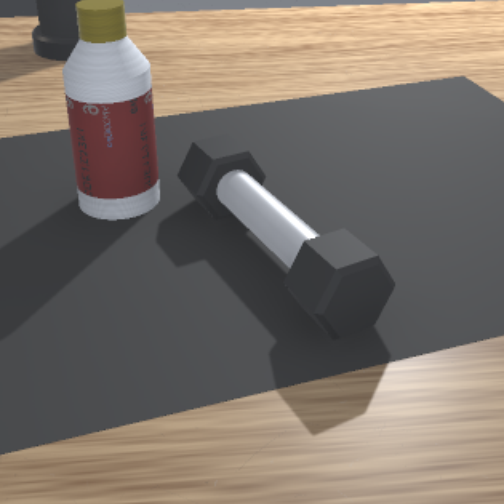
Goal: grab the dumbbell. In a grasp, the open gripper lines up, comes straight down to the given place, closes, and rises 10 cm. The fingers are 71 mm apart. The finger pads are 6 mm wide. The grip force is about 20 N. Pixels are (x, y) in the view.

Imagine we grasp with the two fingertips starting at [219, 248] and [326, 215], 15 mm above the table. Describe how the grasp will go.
It's held firmly, and lifts cleanly.
